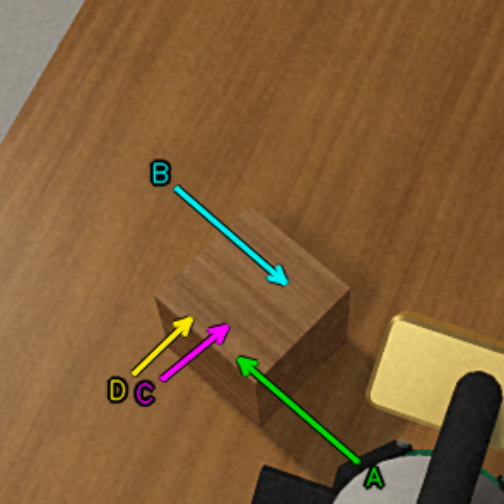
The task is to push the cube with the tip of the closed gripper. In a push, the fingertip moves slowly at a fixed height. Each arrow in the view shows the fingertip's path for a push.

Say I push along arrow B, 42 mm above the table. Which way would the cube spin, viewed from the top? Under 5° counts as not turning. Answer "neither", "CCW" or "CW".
CW
